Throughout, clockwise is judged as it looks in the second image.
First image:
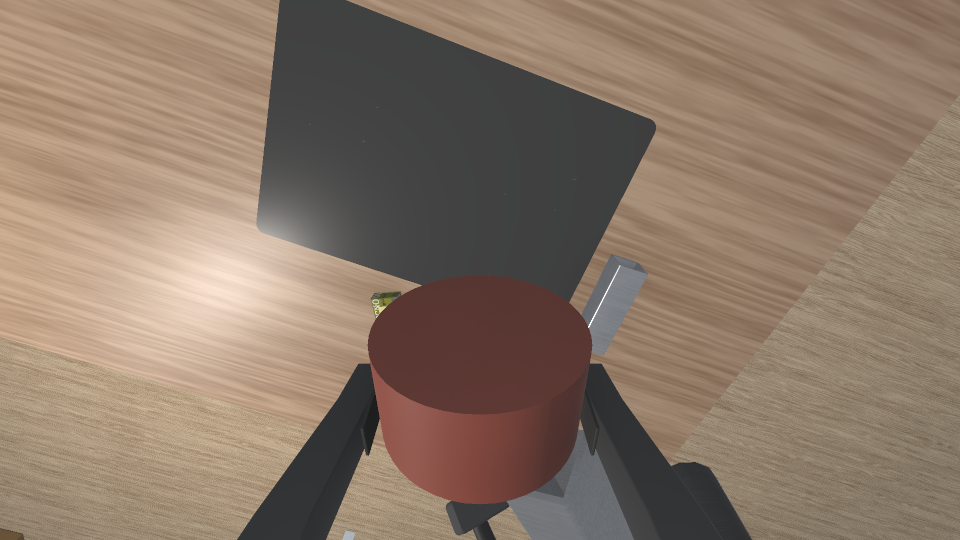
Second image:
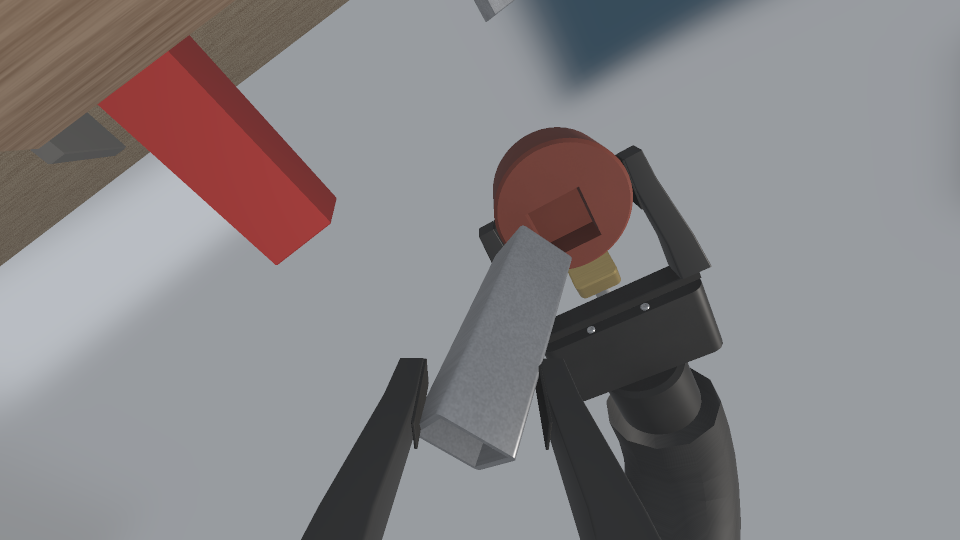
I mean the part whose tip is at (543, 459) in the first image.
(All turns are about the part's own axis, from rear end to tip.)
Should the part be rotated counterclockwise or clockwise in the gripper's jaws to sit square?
counterclockwise
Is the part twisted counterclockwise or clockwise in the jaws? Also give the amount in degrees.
27° clockwise
